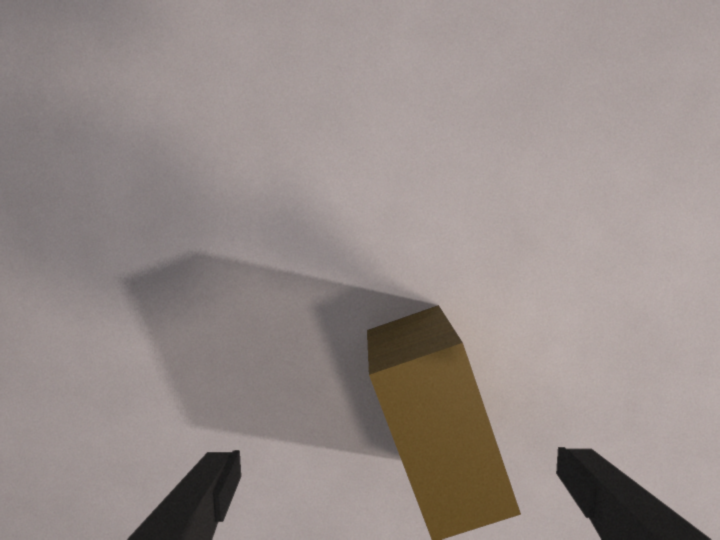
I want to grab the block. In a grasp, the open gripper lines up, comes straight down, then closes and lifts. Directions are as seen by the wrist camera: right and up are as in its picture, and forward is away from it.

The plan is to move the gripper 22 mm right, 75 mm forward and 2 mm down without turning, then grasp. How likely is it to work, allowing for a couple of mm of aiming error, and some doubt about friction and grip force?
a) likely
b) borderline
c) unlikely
a

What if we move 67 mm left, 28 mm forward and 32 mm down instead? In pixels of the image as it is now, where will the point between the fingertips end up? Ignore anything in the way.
(192, 521)

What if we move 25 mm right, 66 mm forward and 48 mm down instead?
(445, 513)

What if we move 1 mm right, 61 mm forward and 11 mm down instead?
(389, 429)

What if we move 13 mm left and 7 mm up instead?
(351, 435)

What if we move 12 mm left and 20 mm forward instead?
(354, 437)

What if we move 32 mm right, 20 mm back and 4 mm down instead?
(538, 512)
